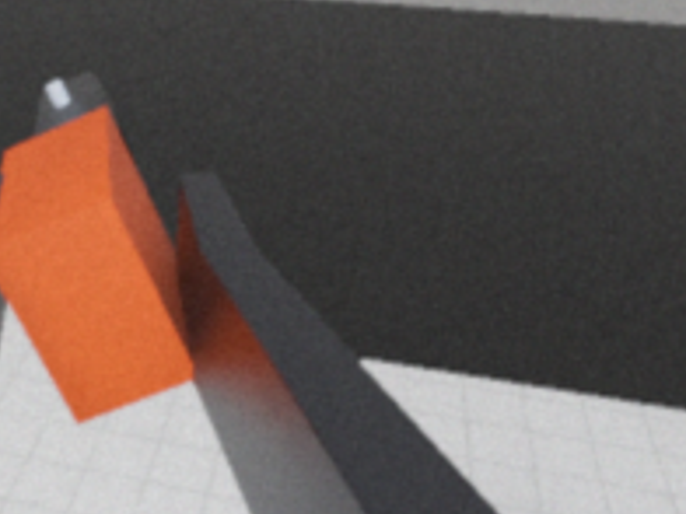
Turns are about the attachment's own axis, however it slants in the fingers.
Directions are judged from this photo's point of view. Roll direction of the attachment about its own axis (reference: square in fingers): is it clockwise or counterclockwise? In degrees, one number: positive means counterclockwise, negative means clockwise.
25

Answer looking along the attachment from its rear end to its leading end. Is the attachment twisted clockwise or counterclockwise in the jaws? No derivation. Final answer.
Counterclockwise

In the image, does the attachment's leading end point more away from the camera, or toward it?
Away
